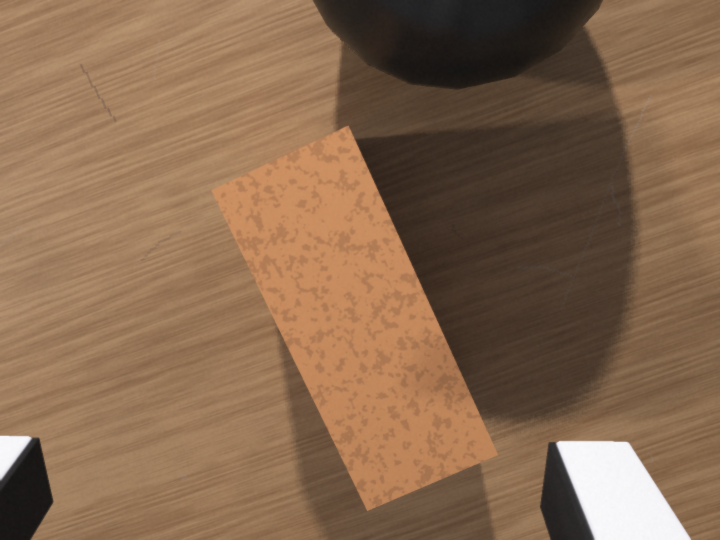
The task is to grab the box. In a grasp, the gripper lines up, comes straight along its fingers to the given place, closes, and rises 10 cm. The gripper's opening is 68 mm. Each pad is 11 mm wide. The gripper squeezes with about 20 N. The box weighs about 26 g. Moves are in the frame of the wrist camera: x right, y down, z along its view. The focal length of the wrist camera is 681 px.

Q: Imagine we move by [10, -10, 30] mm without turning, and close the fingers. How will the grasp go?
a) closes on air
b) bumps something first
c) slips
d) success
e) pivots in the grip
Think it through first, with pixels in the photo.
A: Open fingertips: [177, 368] and [551, 371]
Their height above the table: 60 mm
Way in: clear.
Between the pads: nothing. They close 9 mm short of it.
Answer: a

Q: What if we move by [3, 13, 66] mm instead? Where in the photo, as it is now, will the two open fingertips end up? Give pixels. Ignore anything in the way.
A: [190, 442] and [480, 444]
